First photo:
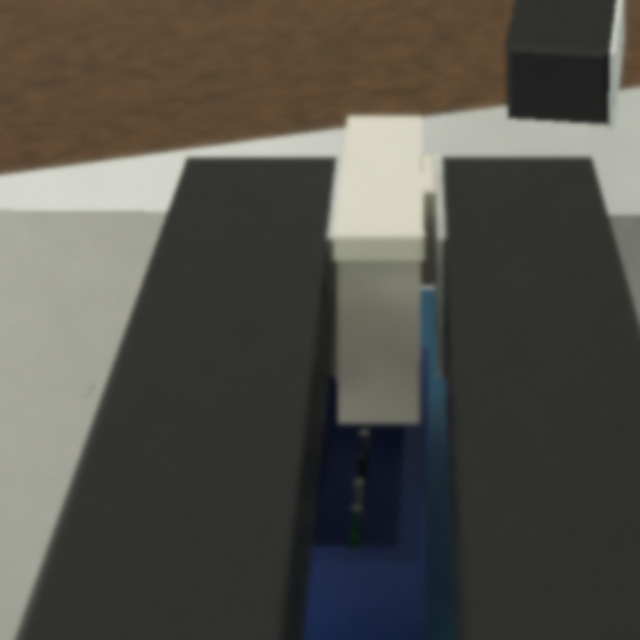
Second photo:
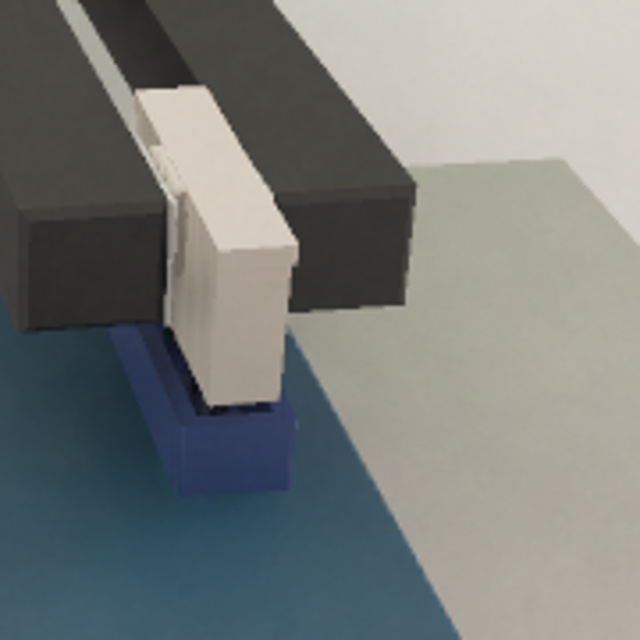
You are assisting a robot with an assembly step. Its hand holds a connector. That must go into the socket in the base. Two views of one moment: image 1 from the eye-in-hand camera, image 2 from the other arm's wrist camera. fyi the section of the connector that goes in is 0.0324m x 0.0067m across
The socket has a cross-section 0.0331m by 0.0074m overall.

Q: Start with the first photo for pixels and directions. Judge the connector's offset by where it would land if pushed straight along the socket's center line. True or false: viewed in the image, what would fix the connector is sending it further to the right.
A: False
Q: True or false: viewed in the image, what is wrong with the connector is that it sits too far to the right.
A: True
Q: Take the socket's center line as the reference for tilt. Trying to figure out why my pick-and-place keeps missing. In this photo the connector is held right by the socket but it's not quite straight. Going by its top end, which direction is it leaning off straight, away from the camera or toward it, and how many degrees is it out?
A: Away from the camera, 3°
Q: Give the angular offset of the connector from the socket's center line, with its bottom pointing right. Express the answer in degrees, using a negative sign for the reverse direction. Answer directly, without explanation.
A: 0
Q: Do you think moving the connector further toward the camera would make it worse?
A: No
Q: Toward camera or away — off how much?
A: 7.2 mm away from the camera.
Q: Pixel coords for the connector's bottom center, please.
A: (382, 345)
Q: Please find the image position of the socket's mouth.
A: (361, 440)
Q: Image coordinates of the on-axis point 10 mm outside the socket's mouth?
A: (360, 335)
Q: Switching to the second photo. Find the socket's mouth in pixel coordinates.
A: (197, 334)
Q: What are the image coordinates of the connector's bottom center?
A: (201, 318)
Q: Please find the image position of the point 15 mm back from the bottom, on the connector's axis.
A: (210, 178)
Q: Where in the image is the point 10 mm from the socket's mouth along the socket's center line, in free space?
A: (202, 244)
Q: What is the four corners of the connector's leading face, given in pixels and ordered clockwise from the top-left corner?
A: (131, 243), (194, 239), (279, 402), (207, 408)
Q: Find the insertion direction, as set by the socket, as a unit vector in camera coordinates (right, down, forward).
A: [-0.01, 0.86, 0.52]
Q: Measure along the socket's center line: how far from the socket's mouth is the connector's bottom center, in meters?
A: 0.0056 m
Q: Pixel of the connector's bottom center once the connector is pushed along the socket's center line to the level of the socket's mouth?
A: (198, 369)
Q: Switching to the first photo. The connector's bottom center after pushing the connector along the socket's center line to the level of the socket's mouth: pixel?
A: (382, 401)
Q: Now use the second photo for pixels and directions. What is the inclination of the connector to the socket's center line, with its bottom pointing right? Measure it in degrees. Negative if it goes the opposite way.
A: -1
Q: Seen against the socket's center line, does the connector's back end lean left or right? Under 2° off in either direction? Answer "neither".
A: neither
